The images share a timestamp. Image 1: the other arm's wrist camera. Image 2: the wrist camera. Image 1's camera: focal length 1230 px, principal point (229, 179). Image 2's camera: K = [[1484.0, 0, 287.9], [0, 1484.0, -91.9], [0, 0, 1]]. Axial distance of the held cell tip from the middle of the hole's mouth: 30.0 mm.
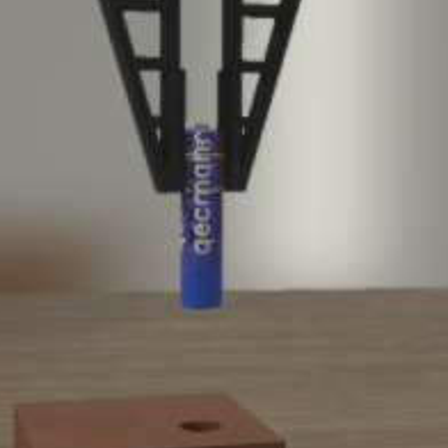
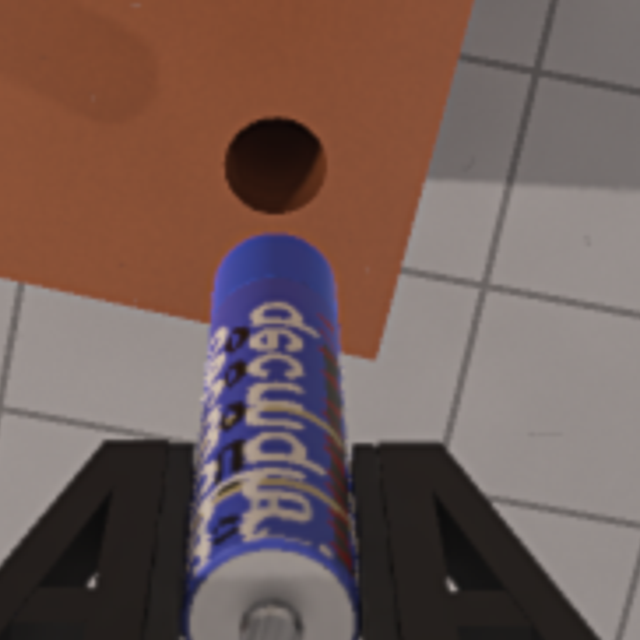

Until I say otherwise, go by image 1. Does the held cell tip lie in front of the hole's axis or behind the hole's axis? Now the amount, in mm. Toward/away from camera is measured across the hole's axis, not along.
Behind, 0.2 mm
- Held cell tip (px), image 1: (201, 306)
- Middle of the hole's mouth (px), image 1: (201, 426)
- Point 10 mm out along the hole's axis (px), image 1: (201, 386)
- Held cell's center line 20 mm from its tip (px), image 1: (201, 226)
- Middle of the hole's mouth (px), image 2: (275, 166)
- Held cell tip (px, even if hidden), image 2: (274, 288)
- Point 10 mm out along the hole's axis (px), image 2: (275, 201)
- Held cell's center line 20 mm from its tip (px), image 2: (273, 407)
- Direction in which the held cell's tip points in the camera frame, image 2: [0.00, -0.19, 0.98]
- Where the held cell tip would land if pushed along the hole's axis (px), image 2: (276, 164)
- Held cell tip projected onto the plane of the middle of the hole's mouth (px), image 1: (200, 426)
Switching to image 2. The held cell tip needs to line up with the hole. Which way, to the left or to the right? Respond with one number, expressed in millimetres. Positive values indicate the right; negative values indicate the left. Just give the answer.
-0.1
